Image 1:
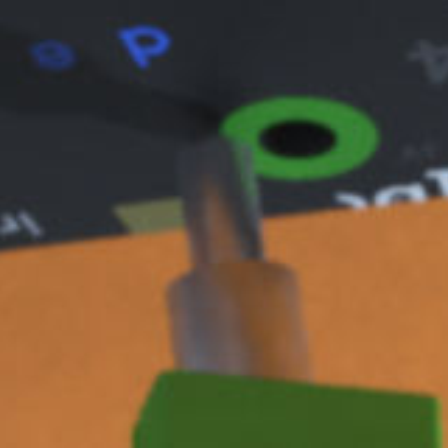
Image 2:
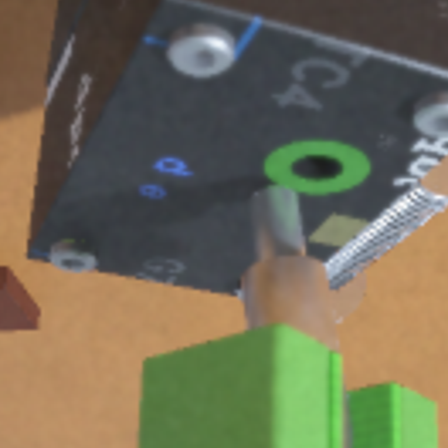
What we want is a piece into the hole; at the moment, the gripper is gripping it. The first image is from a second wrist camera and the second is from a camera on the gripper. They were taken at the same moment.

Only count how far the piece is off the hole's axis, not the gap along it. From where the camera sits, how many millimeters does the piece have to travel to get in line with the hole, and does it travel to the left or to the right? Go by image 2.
5.0 mm, to the right
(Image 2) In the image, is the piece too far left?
Yes
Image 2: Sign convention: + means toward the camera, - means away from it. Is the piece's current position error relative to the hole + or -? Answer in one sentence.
The error is -.
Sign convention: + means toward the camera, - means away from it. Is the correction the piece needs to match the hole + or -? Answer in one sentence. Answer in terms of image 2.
The correction is +.
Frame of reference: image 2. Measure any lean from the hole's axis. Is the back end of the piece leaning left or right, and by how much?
Right, 8°
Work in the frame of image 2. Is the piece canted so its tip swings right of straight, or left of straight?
Left
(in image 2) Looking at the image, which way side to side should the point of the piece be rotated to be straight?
Right
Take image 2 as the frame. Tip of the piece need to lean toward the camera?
Yes
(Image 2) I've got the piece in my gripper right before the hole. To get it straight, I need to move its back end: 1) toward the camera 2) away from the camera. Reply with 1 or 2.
2
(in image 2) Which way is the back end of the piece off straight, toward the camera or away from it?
Toward the camera, by 4°.
